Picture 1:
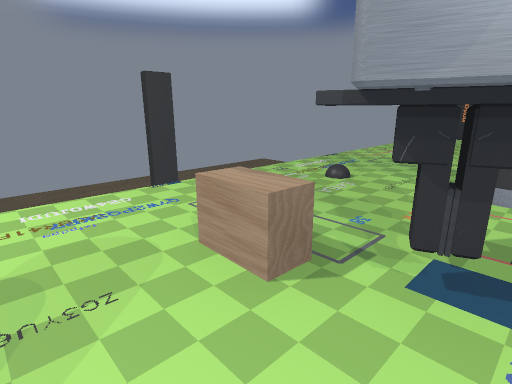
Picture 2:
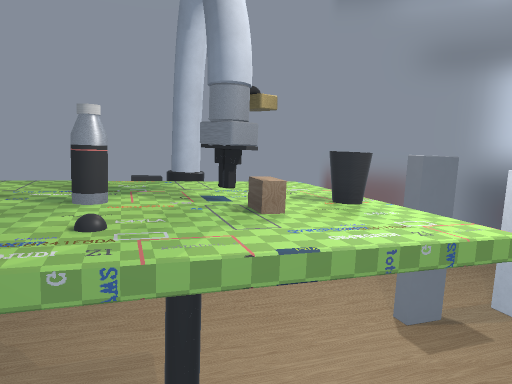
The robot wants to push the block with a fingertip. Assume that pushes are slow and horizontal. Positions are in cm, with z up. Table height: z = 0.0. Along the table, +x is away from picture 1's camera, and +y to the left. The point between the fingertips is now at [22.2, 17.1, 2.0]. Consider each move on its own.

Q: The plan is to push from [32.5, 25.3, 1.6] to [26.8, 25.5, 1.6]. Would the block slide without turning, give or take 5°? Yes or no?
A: No

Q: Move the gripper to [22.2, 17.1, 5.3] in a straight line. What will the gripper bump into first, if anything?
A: Nothing

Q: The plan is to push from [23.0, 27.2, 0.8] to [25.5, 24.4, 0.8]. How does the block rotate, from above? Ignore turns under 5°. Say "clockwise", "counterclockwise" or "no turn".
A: counterclockwise

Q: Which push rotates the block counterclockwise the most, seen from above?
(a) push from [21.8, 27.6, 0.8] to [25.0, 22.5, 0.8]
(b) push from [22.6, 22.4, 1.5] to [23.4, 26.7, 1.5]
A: (a)

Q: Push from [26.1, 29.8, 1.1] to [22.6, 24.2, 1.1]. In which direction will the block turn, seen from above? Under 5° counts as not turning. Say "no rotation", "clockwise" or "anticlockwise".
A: anticlockwise

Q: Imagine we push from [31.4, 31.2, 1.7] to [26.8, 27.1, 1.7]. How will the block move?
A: It slides, and turns counterclockwise by about 20° (seen from above).
